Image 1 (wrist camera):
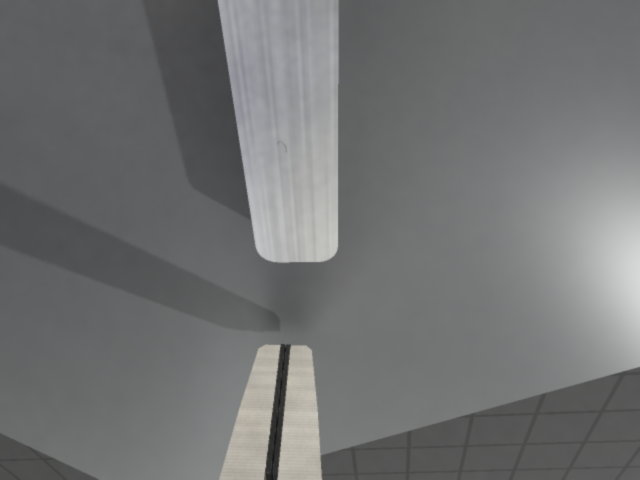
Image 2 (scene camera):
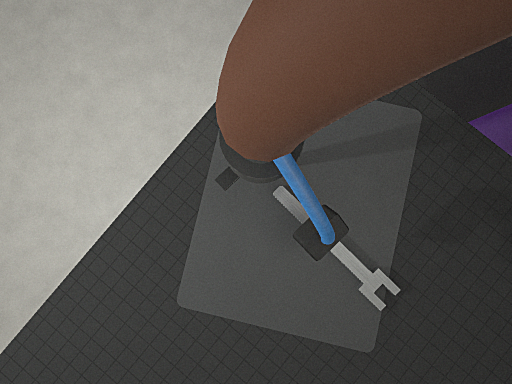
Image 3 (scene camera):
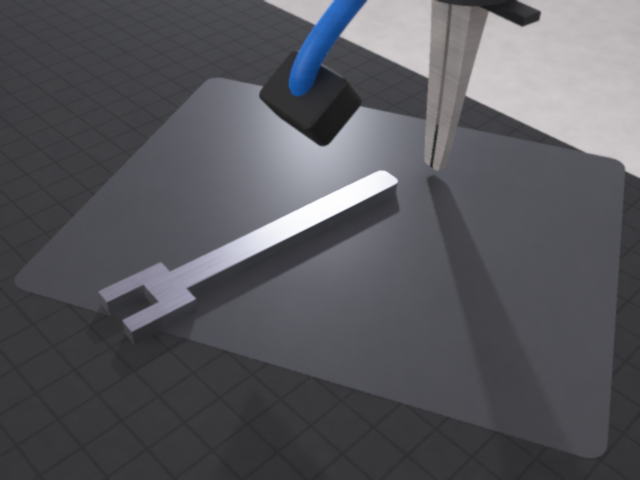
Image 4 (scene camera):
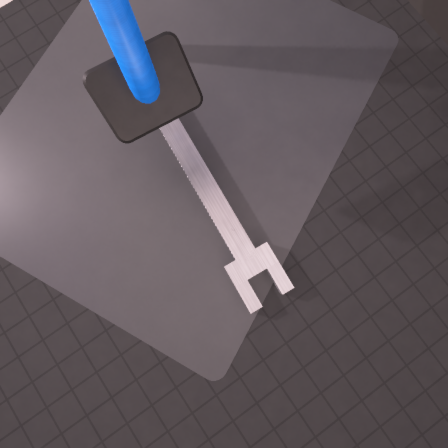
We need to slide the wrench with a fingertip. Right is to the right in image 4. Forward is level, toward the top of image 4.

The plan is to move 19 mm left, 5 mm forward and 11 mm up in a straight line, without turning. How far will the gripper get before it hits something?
All the way
